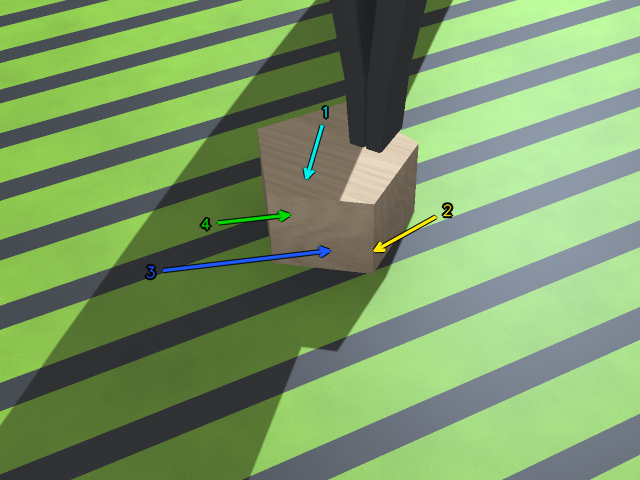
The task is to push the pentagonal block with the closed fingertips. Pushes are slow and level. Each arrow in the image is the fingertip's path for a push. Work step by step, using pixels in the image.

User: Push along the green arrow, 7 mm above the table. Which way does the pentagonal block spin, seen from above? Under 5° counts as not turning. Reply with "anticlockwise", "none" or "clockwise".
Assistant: Center of mass: [333, 188]
Path: [219, 222] to [288, 215]
The line of the push goes through the center of mass.
That leaves almost no lever to turn it.
Answer: none
